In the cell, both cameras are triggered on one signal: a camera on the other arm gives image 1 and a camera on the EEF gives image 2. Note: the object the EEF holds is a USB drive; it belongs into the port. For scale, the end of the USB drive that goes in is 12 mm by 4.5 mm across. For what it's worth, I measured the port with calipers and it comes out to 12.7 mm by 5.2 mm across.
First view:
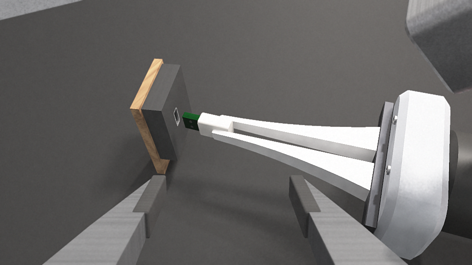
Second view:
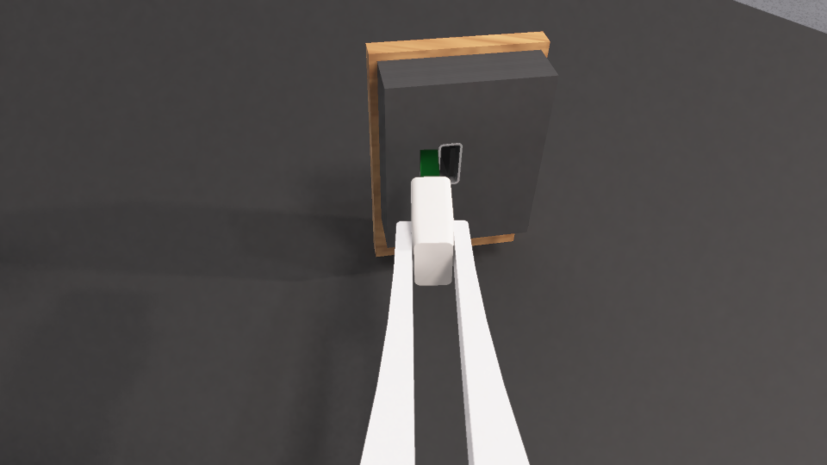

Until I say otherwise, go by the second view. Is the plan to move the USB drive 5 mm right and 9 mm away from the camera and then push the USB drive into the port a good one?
No. Swing the USB drive's rear end 9 degrees right and 3 degrees away from the camera, pivoting on its tip. Then make that move, and slide it straight in.
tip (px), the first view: (184,119)
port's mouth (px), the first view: (176,116)
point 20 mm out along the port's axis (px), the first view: (204,119)
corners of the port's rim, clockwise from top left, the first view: (176,107), (179,120), (177,125), (173,113)
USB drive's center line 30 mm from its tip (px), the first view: (226,129)
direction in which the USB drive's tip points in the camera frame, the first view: [-0.94, -0.22, 0.27]
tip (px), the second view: (428,168)
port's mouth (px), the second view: (449,164)
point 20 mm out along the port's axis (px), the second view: (466,213)
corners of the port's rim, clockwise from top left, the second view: (441,146), (460,144), (457,182), (438,183)
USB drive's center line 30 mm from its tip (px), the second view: (432,254)
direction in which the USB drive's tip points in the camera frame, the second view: [-0.01, -0.69, 0.72]
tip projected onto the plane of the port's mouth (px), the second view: (422,146)
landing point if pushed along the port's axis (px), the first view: (171,118)
